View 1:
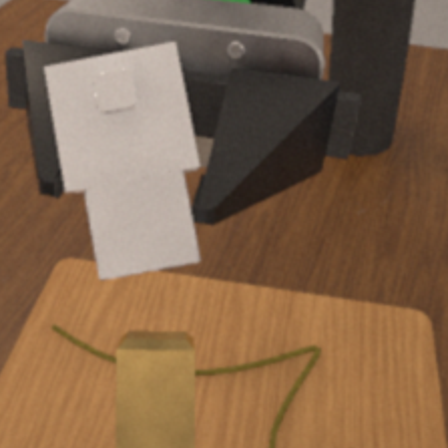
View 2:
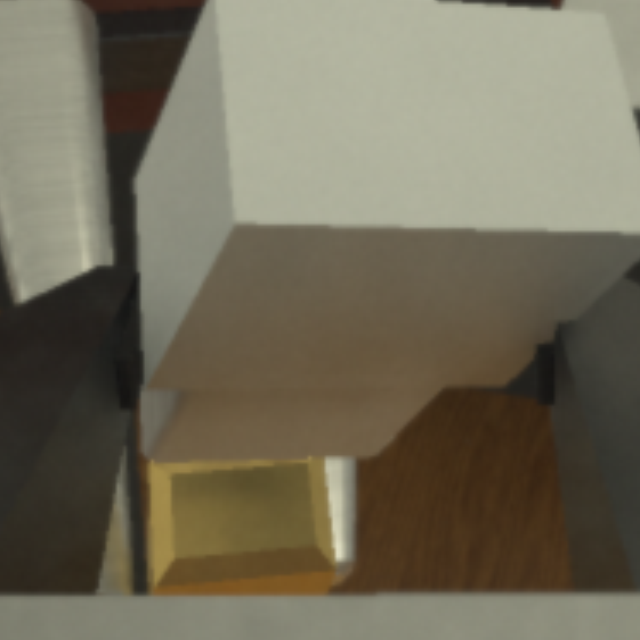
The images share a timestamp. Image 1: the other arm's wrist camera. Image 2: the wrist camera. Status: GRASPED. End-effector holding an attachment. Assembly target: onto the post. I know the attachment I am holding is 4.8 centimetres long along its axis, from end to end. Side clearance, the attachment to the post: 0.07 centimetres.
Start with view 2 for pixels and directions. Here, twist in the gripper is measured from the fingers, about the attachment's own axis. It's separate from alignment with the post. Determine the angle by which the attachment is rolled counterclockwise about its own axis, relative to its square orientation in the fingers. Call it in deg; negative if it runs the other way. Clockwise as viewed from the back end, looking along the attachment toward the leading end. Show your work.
Across its leading end, its midline runs from [138, 373] to [369, 370]
Square in the fingers, that would run from [138, 357] to [370, 386]
So it's rolled about 8° counterclockwise
Answer: 8

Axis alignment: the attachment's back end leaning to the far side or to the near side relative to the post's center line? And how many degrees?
2° to the far side

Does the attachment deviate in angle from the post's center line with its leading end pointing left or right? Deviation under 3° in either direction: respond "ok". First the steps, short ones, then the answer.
Leading end at [256, 371]
30 mm back along its center line: [355, 228]
If it were straight, that would be at [282, 225]
The difference has a component of 72.8 px right
At about 13.07 px/mm, that's 72.8 / 13.07 = 5.6 mm
Its back end leans asin(5.6 / 30) = 11° that way, so its leading end points left
Answer: Left

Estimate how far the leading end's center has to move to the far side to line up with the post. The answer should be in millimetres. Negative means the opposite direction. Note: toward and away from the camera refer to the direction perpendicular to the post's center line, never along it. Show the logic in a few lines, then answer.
View 2: leading end at [256, 371], post at [242, 509]
View 1: leading end at [151, 267], post at [156, 334]
Let g be the gap along the axis, d the offset away from view 2's camera, and s the offset to the right in view 2
s ≈ -1.0 mm
In view 2 it looks 11.9 mm out along the axis: 0.28 g + 0.96 d + 0.01 s = 11.9
In view 1 it looks 14.6 mm out along the axis: 0.97 g - 0.21 d + 0.07 s = 14.6
Solving: g = 16.8 mm, d = 7.5 mm
Answer: -7.5
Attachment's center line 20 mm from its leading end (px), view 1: [135, 180]
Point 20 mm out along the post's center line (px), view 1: [156, 249]
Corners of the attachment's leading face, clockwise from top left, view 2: [134, 288], [358, 290], [381, 457], [142, 464]
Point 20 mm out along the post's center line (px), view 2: [255, 441]
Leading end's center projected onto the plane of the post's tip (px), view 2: [246, 433]
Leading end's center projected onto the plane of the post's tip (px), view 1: [151, 342]

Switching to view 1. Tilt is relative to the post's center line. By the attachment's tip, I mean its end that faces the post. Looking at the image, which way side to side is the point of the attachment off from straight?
Right
